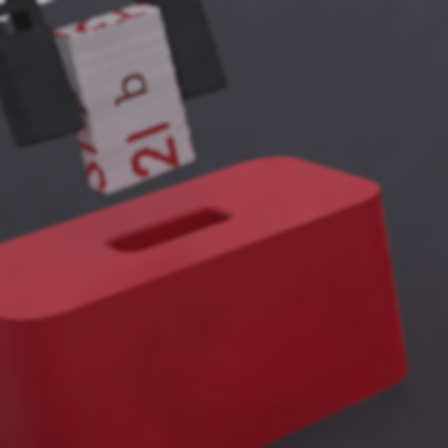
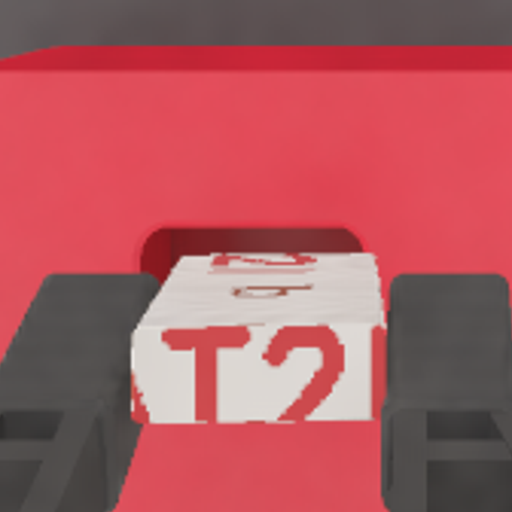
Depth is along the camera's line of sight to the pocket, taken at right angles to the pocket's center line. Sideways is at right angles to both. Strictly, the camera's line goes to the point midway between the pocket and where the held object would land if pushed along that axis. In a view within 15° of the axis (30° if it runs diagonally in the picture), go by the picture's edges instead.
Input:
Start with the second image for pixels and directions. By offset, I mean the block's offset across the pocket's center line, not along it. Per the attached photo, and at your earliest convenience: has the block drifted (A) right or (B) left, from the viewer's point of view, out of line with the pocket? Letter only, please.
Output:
A

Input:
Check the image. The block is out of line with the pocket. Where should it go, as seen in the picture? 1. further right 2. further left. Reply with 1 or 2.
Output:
2

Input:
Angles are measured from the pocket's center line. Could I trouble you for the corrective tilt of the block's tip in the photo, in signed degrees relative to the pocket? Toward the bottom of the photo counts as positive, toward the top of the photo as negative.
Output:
-2°

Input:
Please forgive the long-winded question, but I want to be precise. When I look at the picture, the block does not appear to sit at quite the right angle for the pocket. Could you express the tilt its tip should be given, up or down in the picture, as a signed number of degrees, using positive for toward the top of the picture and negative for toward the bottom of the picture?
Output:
+2°

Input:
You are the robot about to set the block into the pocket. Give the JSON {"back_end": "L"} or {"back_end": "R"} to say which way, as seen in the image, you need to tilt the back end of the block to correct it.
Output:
{"back_end": "L"}

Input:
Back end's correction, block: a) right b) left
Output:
b

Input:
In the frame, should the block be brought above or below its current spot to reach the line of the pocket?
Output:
Below

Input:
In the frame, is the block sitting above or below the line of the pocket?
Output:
Above

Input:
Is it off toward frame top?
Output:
Yes
